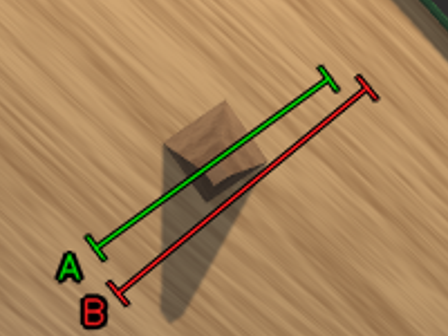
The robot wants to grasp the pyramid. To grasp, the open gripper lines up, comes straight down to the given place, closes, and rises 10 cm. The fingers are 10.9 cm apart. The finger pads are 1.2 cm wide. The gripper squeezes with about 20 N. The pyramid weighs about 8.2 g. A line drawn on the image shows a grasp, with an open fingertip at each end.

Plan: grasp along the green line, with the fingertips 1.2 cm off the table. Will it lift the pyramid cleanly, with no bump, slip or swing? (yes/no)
yes
